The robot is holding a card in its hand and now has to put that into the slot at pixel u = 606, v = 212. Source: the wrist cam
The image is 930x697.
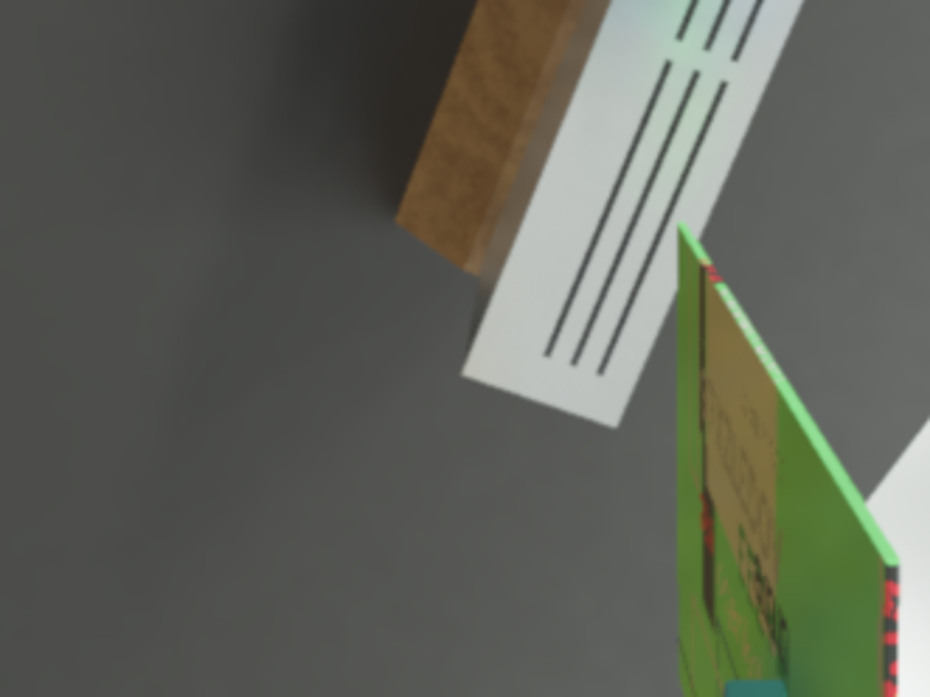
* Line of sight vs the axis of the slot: 23°
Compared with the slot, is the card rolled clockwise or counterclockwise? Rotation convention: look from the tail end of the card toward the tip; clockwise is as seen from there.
Counterclockwise
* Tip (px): (681, 450)
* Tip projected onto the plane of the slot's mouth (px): (656, 228)
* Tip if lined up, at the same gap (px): (612, 430)
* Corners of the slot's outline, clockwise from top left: (663, 64), (671, 67), (552, 353), (544, 350)
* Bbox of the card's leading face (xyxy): [677, 234, 685, 660]
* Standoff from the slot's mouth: 65.4 mm
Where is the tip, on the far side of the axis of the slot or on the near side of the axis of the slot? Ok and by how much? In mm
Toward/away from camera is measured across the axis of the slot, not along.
Far side, 3.2 mm
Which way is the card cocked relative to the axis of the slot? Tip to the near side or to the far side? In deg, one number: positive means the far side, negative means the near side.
+10
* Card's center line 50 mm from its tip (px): (766, 678)
